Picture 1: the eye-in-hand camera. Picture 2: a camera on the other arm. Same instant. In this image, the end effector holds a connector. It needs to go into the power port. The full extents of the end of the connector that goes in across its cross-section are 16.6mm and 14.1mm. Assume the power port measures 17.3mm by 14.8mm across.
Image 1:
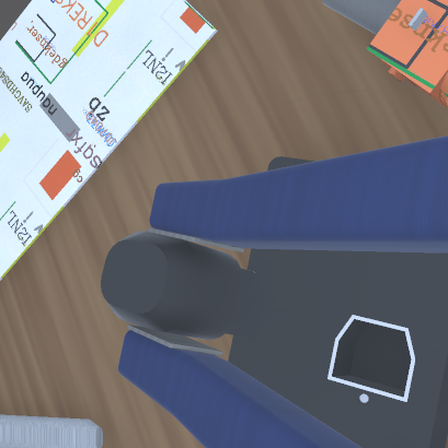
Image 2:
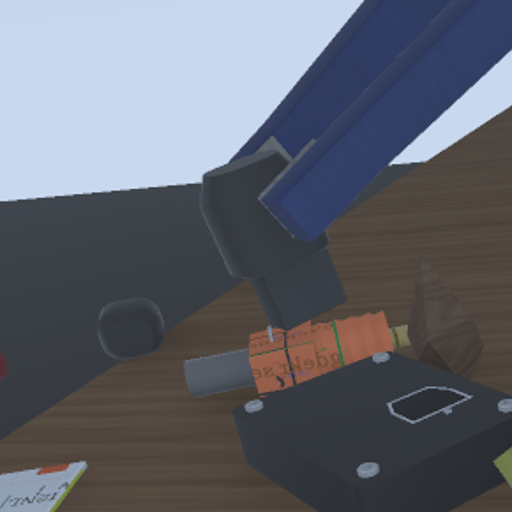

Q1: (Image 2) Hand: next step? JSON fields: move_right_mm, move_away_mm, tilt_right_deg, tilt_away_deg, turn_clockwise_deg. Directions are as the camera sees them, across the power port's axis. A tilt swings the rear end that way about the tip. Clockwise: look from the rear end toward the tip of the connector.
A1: {"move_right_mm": 24.1, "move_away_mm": 5.0, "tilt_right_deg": 9, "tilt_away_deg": 1, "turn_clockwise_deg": 0}
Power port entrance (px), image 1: (373, 355)
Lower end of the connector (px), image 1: (232, 299)
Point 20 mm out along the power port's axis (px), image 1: (344, 356)
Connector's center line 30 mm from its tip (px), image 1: (151, 280)
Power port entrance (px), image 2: (425, 402)
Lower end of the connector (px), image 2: (304, 312)
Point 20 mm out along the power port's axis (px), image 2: (411, 330)
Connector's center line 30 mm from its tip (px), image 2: (251, 189)
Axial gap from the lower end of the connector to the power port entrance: 31.0 mm
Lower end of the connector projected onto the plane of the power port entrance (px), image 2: (333, 429)
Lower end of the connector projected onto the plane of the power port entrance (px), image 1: (285, 305)
